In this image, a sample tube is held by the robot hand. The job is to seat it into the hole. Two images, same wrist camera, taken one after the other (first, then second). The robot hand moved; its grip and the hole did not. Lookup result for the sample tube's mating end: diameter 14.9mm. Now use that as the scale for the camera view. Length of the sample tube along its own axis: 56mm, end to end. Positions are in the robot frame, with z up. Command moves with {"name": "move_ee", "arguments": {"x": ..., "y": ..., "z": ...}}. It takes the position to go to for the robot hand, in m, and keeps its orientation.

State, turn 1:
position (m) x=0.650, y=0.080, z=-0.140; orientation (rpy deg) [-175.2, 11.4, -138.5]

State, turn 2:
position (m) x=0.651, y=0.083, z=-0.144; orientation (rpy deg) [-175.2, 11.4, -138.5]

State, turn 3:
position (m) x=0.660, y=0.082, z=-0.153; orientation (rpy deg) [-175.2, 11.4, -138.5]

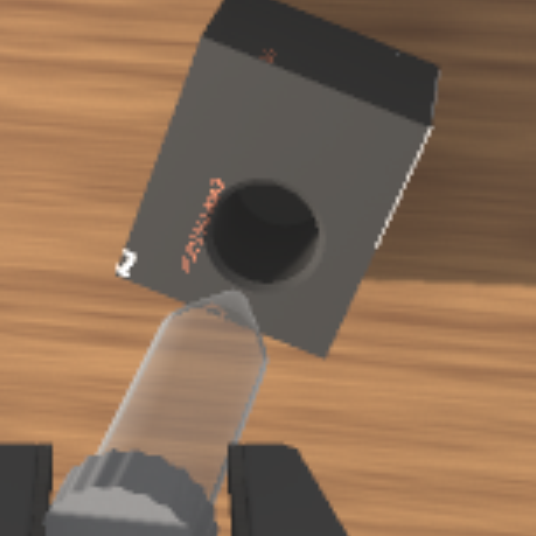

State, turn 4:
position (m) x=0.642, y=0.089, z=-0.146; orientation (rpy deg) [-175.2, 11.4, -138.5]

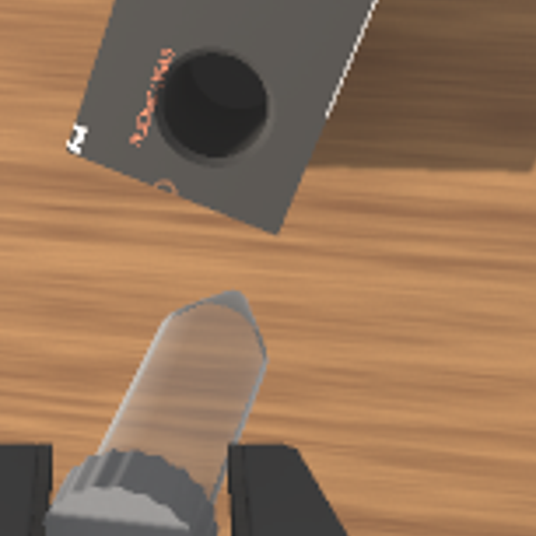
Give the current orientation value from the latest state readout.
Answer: [-175.2, 11.4, -138.5]
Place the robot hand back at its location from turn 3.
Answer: {"name": "move_ee", "arguments": {"x": 0.660, "y": 0.082, "z": -0.153}}
